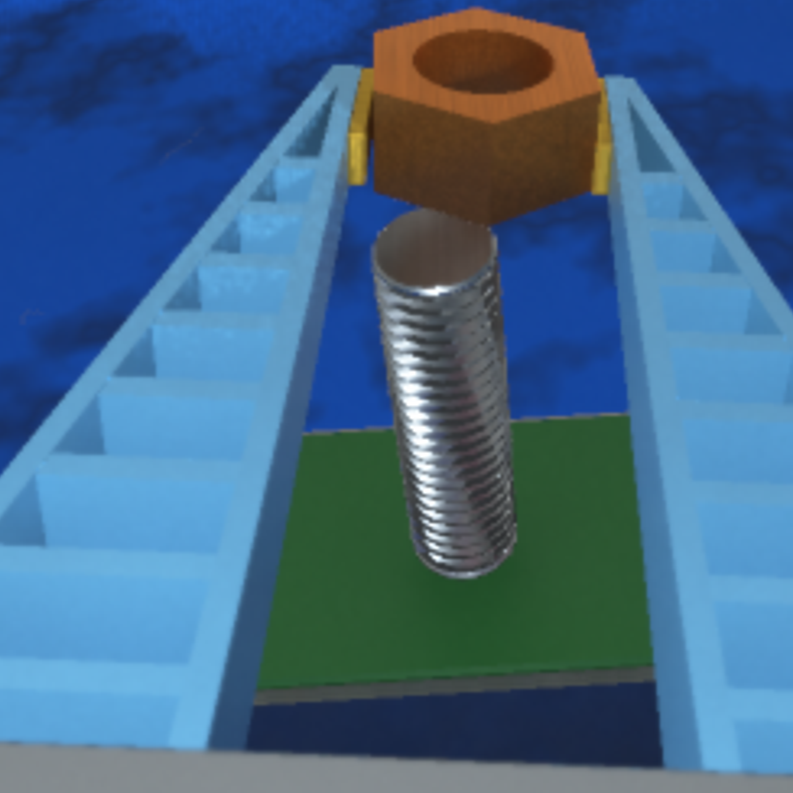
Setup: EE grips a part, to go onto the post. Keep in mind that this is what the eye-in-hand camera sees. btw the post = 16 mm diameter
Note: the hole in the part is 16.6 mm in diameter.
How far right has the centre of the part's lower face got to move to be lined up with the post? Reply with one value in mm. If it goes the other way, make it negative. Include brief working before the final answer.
Bottom at (479, 160), post at (433, 246)
Gap along the axis ≈ 8.7 mm
Pushed straight on, it lands at (483, 213)
Its miss has a component of 52.5 px right
Scale that way ≈ 8.1 px/mm
Offset = 52.5 / 8.1 = 6.5 mm
So: -6.5

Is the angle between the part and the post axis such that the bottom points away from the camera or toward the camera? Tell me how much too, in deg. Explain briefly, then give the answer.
Bottom at (479, 160)
10 mm back along its center line: (482, 87)
If it were straight, that would be at (474, 94)
The difference has a component of 7.3 px away from the camera
At about 5.1 px/mm, that's 7.3 / 5.1 = 1.4 mm
Its upper end leans asin(1.4 / 10) = 8° that way, so its bottom points toward the camera
So: toward, 8°

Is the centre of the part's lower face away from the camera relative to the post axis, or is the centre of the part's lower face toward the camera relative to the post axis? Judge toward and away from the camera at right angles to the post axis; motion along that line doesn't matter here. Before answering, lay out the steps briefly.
Bottom at (479, 160), post at (433, 246)
Gap along the axis ≈ 8.7 mm
Pushed straight on, it lands at (483, 213)
Its miss has a component of 27.8 px away from the camera
Scale that way ≈ 5.49 px/mm
Offset = 27.8 / 5.49 = 5.1 mm
So: away

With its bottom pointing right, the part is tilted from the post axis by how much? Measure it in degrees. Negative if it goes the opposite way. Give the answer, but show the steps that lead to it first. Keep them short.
Bottom at (479, 160)
10 mm back along its center line: (482, 87)
If it were straight, that would be at (474, 94)
The difference has a component of 8.8 px right
At about 8.51 px/mm, that's 8.8 / 8.51 = 1.0 mm
Its upper end leans asin(1.0 / 10) = 6° that way, so its bottom points left
So: -6
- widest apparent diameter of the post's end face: 119 px
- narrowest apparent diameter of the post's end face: 81 px
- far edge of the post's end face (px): (431, 207)
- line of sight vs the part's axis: 59°
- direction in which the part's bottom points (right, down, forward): [-0.04, 0.88, 0.47]
